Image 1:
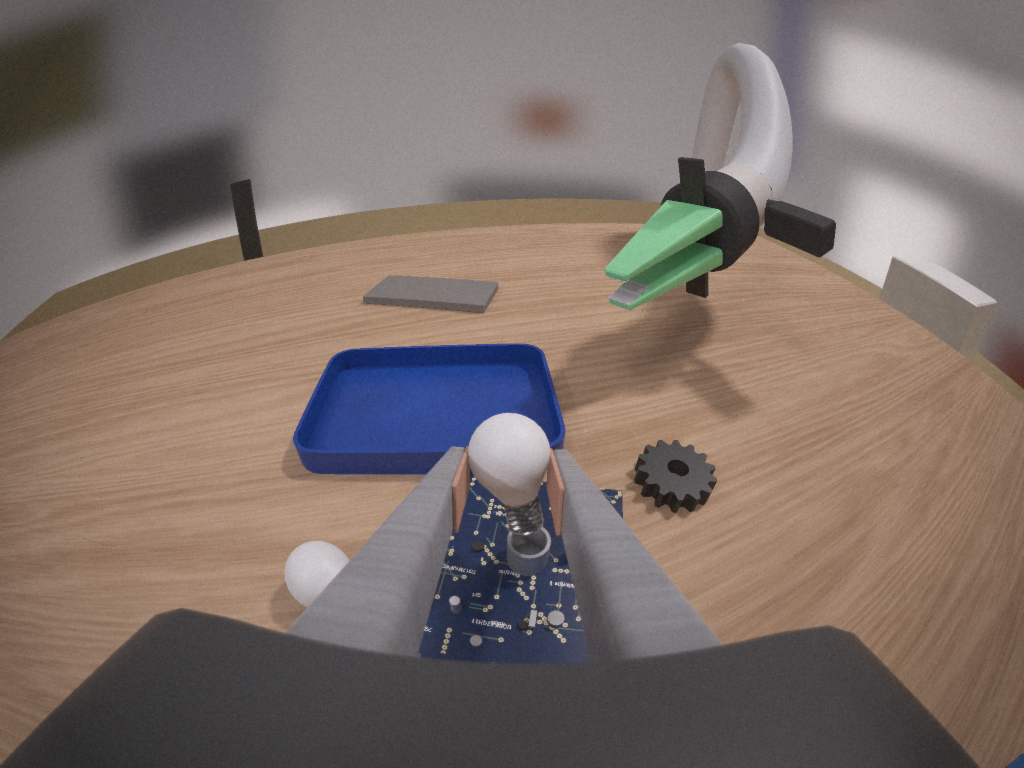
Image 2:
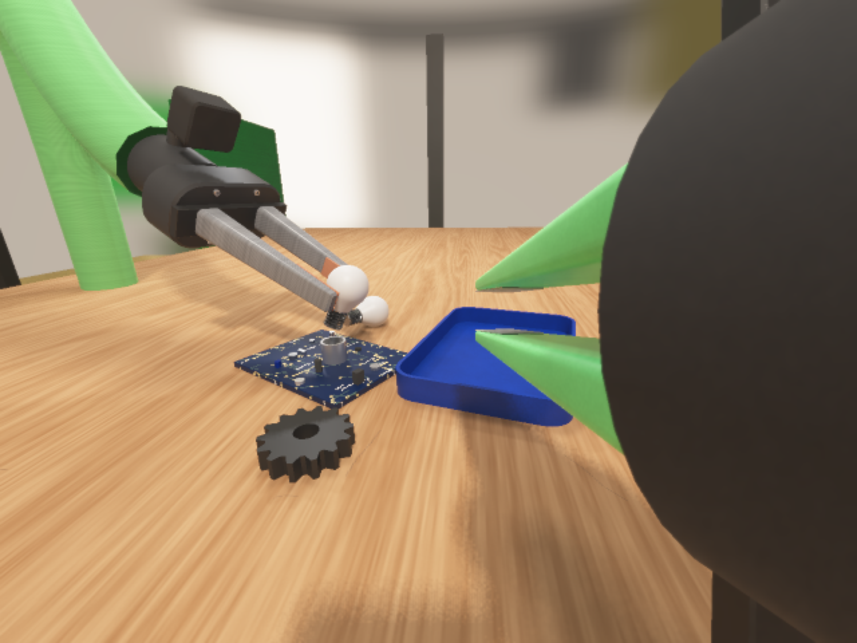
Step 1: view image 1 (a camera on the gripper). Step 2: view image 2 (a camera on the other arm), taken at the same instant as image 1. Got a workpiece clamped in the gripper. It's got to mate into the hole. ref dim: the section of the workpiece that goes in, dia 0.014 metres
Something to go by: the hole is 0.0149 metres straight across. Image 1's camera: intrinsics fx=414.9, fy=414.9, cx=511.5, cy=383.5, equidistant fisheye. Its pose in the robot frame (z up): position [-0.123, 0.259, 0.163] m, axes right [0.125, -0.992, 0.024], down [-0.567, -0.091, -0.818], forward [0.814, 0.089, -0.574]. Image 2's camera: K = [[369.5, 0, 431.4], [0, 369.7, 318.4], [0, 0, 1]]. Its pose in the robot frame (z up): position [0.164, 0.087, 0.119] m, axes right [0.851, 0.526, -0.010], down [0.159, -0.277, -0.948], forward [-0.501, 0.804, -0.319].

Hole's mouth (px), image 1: (529, 539)
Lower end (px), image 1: (526, 525)
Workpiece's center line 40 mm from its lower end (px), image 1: (503, 431)
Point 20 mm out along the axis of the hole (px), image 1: (531, 510)
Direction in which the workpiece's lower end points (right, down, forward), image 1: [0.21, 0.95, 0.24]
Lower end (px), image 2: (332, 325)
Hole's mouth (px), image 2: (333, 340)
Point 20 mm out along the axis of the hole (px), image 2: (330, 314)
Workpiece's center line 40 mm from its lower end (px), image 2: (352, 275)
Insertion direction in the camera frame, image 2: [0.01, 0.95, 0.32]
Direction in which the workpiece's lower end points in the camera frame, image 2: [-0.41, 0.89, 0.23]
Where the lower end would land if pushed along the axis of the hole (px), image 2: (333, 339)
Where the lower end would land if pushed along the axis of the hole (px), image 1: (525, 541)

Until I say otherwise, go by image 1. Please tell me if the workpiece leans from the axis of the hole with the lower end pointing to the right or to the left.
Right

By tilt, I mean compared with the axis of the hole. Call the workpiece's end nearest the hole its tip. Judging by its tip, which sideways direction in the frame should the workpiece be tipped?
Left

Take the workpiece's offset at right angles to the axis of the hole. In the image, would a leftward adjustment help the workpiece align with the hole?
No

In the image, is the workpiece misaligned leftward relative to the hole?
Yes

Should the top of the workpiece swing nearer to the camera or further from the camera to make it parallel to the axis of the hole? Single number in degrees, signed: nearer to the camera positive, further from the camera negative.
+19.7

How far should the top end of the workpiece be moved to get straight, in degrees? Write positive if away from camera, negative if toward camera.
-19.7°
